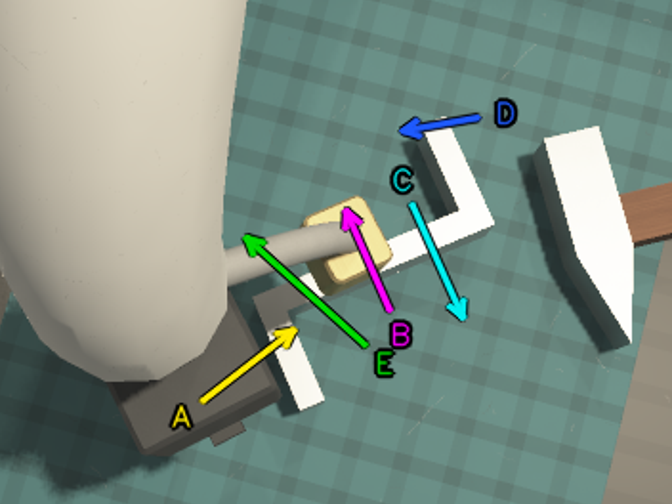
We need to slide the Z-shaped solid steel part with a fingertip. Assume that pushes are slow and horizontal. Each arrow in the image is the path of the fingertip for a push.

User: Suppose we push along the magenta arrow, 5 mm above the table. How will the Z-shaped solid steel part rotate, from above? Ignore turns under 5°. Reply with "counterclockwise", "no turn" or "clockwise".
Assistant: no turn
